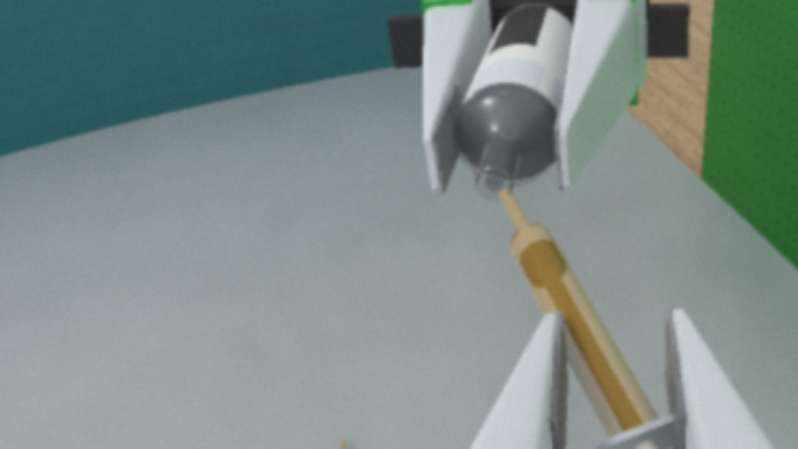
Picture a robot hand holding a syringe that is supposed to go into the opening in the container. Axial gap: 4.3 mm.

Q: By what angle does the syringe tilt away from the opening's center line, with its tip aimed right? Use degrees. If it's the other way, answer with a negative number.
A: -28
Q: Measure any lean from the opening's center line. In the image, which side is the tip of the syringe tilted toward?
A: Left
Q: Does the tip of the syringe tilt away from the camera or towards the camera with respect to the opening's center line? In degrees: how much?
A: 2° towards
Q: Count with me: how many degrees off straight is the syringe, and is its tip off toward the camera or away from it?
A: 2 degrees, toward the camera.
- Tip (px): (505, 193)
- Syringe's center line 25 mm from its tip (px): (542, 262)
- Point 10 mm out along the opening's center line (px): (487, 205)
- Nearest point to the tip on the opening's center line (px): (491, 193)
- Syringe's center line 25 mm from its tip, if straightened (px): (490, 253)
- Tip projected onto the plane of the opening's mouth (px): (507, 184)
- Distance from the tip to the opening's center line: 3.4 mm
